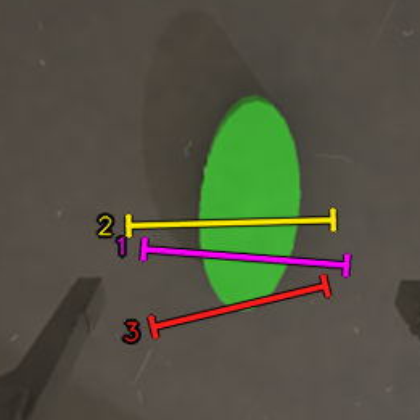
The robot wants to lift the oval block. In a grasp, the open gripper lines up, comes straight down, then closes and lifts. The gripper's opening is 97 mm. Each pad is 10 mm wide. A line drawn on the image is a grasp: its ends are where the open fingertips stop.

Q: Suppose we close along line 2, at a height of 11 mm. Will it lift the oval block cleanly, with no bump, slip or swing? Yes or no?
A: Yes
